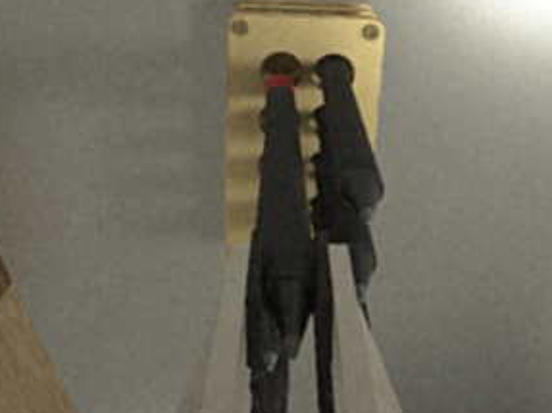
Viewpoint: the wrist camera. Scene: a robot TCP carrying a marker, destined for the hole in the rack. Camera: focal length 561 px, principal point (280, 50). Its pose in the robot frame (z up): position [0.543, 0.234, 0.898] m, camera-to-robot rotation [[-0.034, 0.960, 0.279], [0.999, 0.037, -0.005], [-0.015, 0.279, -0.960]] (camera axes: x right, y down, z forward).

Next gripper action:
Shift the marker 5 mm towards the camera. Then push it straight in.
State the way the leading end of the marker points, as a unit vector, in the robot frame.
[-0.01, -0.03, -1.00]
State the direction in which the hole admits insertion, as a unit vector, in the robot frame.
[0.00, 0.00, -1.00]
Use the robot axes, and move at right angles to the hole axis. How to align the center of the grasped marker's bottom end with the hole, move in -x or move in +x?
-x
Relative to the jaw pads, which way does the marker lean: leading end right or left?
left
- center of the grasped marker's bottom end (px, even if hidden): (279, 86)
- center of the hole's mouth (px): (281, 72)
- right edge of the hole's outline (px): (303, 73)
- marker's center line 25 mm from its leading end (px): (280, 111)
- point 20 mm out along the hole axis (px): (280, 89)
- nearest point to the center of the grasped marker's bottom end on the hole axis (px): (281, 75)
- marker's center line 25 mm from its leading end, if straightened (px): (278, 110)
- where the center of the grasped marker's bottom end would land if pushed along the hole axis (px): (279, 83)
